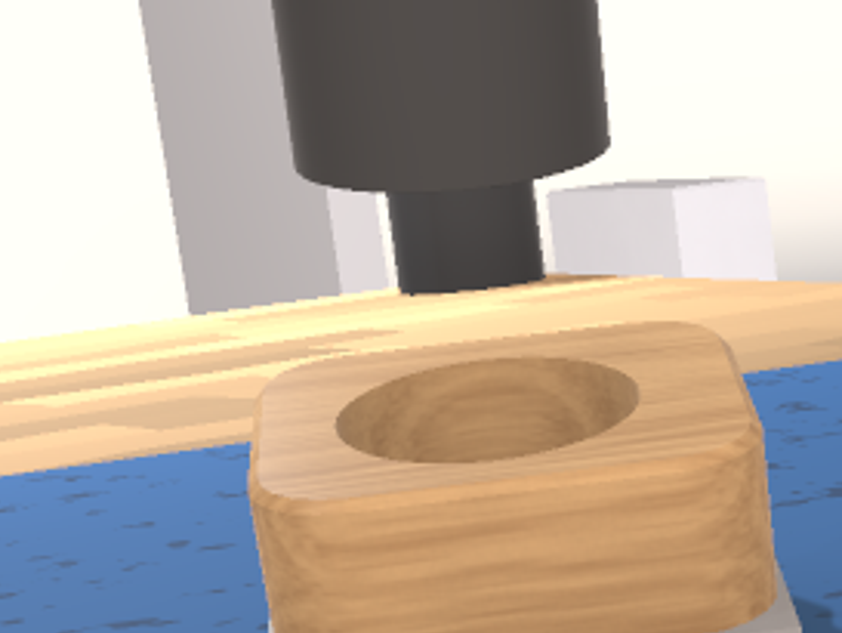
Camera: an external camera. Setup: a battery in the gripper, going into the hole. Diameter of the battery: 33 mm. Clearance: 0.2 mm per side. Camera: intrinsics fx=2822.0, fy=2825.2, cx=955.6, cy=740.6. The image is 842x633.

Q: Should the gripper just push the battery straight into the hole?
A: Yes. It's lined up and straight, so guide it straight in.
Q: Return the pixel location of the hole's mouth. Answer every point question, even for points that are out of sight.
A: (488, 407)
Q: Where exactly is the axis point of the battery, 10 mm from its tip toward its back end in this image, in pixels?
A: (442, 60)
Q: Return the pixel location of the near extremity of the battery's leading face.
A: (459, 193)
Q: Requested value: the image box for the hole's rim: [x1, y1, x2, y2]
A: [336, 357, 640, 463]
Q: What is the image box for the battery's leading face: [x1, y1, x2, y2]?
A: [295, 120, 610, 195]
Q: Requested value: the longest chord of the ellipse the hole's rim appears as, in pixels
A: 306
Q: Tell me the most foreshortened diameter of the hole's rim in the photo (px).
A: 101
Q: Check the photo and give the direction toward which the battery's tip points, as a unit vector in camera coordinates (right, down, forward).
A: [0.04, 0.90, 0.42]
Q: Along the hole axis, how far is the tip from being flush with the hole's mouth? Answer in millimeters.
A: 28.0 mm
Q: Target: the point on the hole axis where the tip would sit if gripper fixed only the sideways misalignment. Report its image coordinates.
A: (454, 156)
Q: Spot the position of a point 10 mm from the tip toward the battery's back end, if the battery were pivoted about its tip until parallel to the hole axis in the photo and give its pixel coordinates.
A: (440, 61)
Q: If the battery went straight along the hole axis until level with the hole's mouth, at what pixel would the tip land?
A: (488, 407)
